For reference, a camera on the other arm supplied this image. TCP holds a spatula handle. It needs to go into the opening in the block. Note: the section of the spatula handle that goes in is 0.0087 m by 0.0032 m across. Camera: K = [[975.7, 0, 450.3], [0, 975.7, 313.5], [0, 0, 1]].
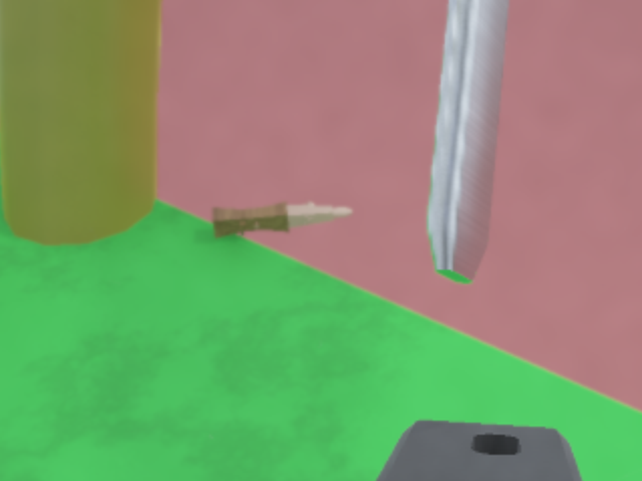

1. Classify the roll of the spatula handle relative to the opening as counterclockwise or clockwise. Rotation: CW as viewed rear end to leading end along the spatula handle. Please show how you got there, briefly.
Across its leading end, its midline runs from (445, 276) to (463, 276)
Matched to the opening, that would run from (443, 275) to (464, 277)
So it's rolled about 27° clockwise
So: clockwise
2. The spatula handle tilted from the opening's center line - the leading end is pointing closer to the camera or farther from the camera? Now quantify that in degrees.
closer, 15 degrees
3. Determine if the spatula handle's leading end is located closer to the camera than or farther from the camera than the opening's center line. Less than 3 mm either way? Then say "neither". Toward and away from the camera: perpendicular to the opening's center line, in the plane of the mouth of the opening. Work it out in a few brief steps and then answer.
Leading end at (454, 276), opening at (496, 444)
Gap along the axis ≈ 15.4 mm
Pushed straight in, it lands at (445, 440)
Its miss has a component of 0.6 px farther from the camera
Scale that way ≈ 2.07 px/mm
Offset = 0.6 / 2.07 = 0.3 mm
So: neither
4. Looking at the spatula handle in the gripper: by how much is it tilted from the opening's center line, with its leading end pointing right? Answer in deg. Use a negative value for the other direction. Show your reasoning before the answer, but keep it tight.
Leading end at (454, 276)
20 mm back along its center line: (472, 77)
If it were straight, that would be at (465, 58)
The difference has a component of 6.5 px right
At about 10.59 px/mm, that's 6.5 / 10.59 = 0.6 mm
Its rear end leans asin(0.6 / 20) = 2° that way, so its leading end points left
So: -2
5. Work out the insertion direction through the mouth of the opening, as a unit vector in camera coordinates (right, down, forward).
[-0.05, 1.00, 0.06]
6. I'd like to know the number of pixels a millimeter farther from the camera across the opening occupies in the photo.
2.1
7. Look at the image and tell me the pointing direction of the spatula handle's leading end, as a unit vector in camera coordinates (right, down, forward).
[-0.09, 0.98, -0.20]
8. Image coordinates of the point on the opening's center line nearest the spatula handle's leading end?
(505, 279)
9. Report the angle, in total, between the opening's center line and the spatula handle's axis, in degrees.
15 degrees
